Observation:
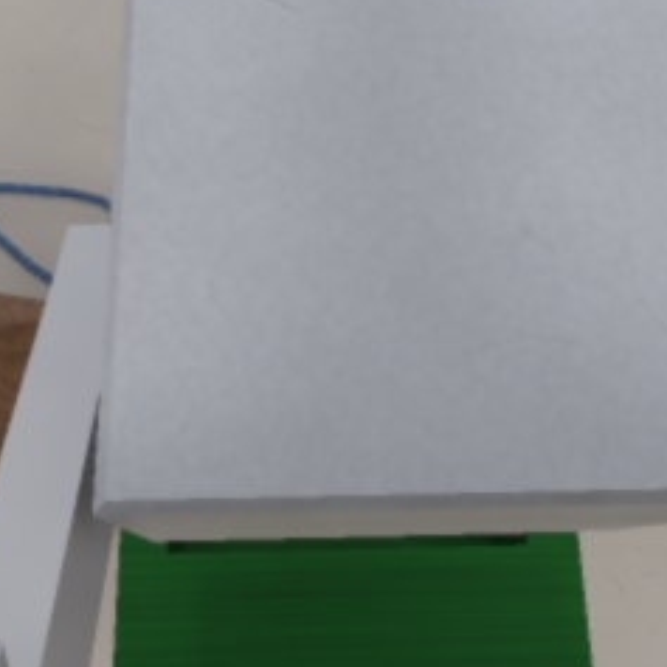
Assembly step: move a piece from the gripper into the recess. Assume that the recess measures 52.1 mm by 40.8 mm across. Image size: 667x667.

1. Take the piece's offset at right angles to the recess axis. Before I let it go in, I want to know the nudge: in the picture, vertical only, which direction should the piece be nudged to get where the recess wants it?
Up
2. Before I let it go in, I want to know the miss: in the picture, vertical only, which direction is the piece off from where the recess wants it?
Down
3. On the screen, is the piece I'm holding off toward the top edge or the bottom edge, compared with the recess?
bottom
